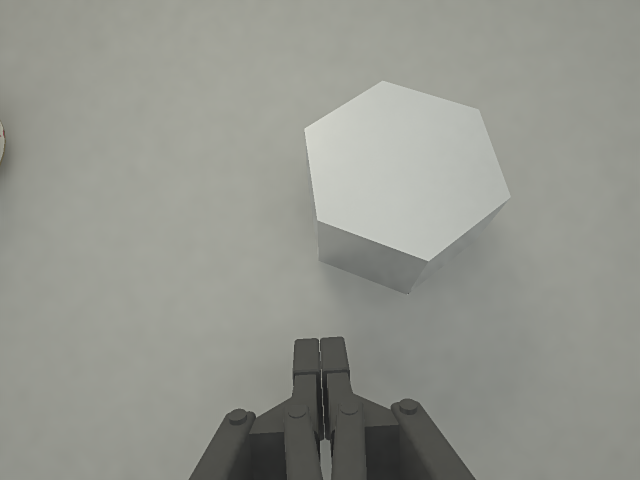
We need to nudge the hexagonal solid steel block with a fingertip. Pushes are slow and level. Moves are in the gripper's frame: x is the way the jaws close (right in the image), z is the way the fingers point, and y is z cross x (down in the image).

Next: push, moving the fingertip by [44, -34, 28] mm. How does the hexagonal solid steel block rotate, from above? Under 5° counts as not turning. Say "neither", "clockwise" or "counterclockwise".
counterclockwise

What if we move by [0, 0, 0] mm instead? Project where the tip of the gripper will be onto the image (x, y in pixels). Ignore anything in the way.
[320, 370]
